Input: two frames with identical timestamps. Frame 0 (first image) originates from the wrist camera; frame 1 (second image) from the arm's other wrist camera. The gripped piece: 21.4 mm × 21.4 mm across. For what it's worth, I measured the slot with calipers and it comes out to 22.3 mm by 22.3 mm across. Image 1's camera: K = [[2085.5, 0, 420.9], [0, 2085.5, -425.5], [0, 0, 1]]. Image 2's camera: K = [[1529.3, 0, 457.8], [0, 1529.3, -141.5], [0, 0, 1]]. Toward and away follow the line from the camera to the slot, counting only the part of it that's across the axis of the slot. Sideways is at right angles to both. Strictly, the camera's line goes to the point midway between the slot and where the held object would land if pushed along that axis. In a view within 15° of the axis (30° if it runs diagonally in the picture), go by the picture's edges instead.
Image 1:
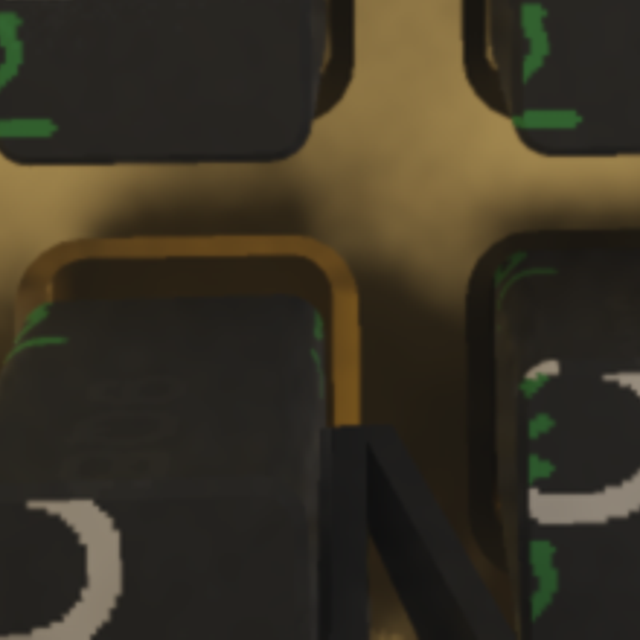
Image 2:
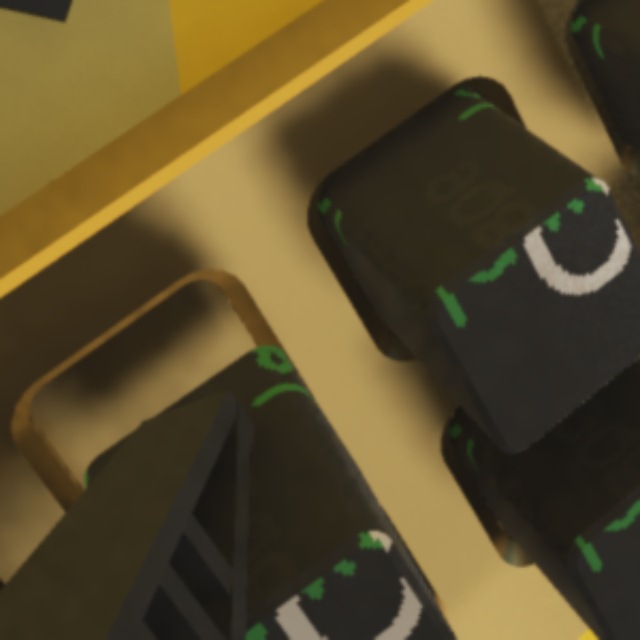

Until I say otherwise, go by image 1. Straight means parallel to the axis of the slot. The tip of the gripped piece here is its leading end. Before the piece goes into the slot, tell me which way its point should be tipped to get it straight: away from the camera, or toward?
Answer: Away
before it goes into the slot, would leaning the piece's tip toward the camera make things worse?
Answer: yes
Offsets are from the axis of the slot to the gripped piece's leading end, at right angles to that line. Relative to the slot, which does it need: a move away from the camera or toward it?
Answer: away
